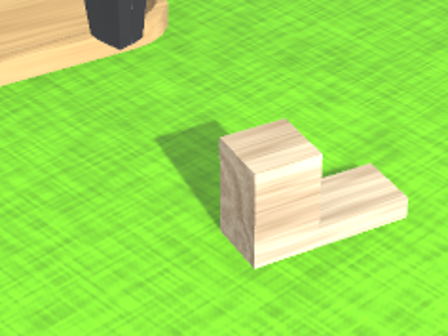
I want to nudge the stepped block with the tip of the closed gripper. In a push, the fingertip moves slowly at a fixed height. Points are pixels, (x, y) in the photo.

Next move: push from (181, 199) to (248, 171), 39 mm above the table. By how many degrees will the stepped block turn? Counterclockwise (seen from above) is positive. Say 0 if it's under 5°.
0
